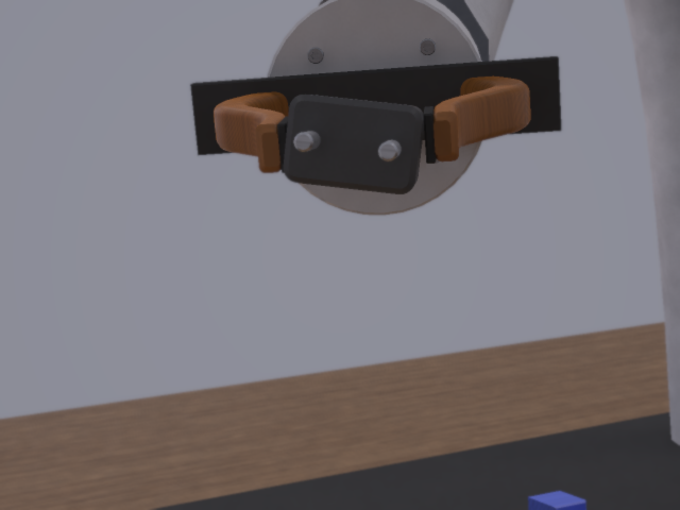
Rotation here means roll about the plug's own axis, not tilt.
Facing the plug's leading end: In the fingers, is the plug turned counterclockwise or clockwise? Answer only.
Clockwise

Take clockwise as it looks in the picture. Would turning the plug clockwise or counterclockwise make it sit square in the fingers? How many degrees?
Counterclockwise, 10°

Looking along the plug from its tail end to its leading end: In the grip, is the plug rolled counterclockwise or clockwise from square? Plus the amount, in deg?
Counterclockwise, 10°

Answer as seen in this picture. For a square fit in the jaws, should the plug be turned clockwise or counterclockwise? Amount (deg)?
Counterclockwise, 10°
